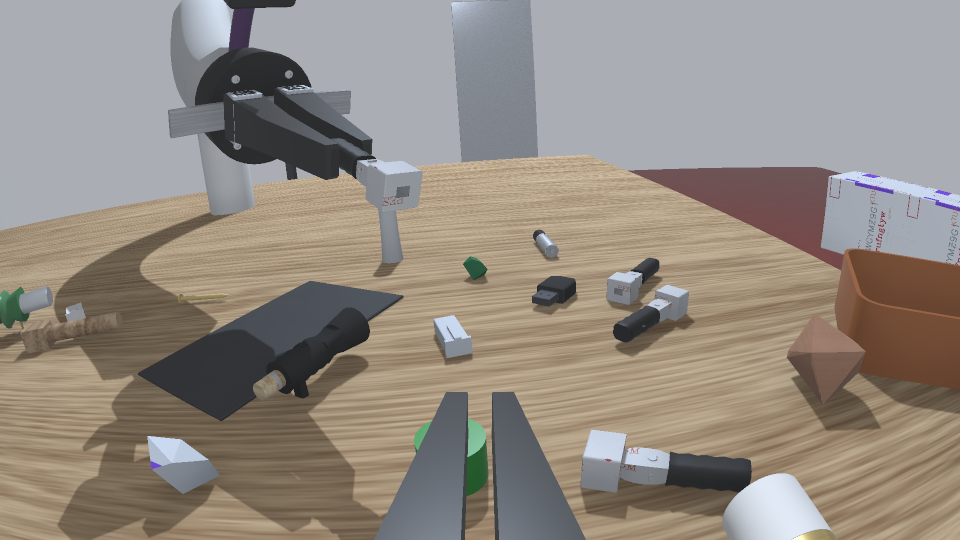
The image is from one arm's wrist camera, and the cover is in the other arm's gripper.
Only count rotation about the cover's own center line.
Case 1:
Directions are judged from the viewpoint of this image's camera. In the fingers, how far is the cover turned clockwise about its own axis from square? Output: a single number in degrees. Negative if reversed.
2.8
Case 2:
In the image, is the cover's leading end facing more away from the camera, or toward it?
toward
